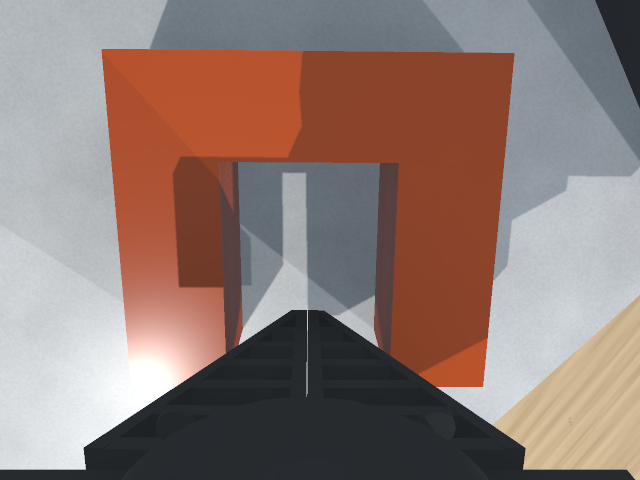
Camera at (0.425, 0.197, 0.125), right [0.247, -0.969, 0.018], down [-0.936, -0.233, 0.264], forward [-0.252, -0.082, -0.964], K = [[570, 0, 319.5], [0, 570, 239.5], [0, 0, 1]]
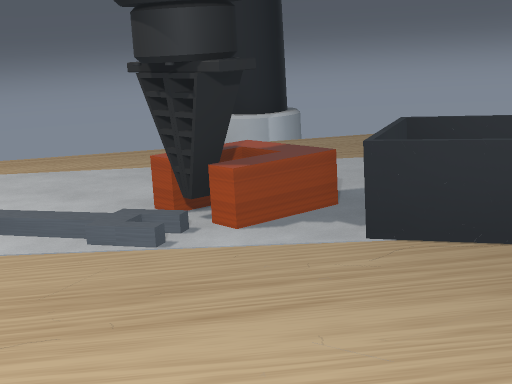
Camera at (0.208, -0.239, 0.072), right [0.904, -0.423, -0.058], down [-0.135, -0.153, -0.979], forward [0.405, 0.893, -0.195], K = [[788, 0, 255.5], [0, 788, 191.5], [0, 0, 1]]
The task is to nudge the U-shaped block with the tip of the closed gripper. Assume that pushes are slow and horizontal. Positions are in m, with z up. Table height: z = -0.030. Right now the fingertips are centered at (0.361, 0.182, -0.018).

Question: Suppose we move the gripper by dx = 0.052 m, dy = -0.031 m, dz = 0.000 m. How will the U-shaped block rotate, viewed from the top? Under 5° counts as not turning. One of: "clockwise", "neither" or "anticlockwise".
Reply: anticlockwise

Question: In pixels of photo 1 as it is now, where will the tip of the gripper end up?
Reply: (475, 178)

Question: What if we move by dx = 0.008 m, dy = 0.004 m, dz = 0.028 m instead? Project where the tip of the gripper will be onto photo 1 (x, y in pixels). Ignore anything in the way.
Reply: (297, 351)
